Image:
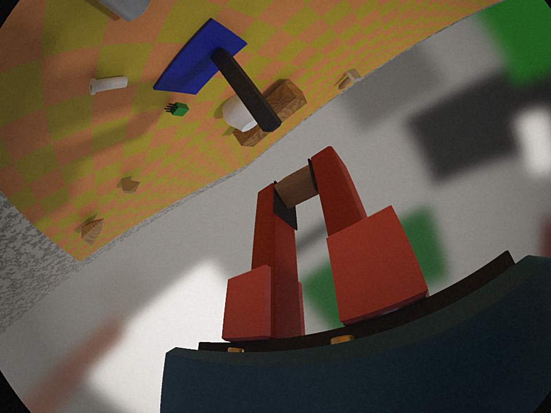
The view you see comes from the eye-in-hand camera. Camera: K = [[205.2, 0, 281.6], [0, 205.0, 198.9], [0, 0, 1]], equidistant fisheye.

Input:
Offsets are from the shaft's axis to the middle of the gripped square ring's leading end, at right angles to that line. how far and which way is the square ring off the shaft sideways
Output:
4.3 mm left
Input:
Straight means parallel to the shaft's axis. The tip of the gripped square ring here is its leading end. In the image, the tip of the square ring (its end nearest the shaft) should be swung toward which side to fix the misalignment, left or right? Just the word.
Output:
left
